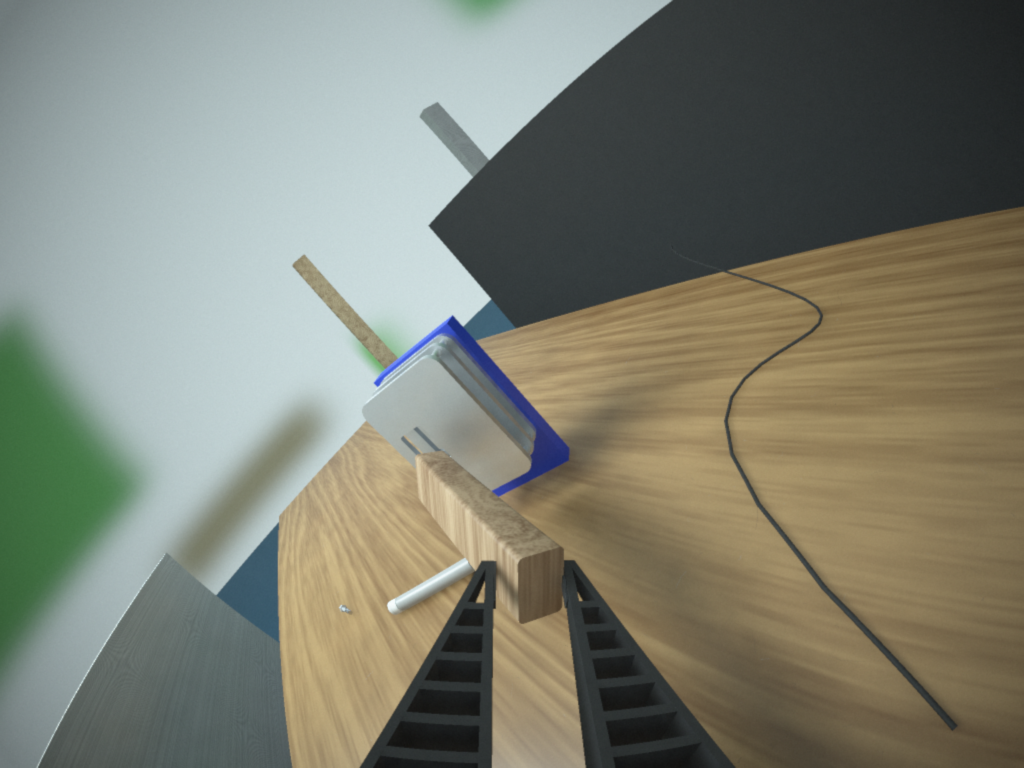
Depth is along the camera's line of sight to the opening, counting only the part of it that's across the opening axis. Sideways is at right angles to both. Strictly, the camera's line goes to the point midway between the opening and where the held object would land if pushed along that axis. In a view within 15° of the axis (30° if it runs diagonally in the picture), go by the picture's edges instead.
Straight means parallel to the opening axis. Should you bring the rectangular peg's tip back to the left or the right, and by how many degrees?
The right, 23°
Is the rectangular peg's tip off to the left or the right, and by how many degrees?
The left, 23°
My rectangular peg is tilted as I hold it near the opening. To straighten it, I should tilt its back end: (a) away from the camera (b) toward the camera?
a
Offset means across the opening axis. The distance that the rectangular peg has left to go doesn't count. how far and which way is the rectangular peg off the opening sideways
10.2 mm right
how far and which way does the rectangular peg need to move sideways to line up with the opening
10.2 mm left
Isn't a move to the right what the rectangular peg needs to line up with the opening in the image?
No
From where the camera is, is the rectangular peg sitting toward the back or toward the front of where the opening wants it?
back
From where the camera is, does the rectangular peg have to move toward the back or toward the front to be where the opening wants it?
front
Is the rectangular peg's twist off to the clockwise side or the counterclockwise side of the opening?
clockwise
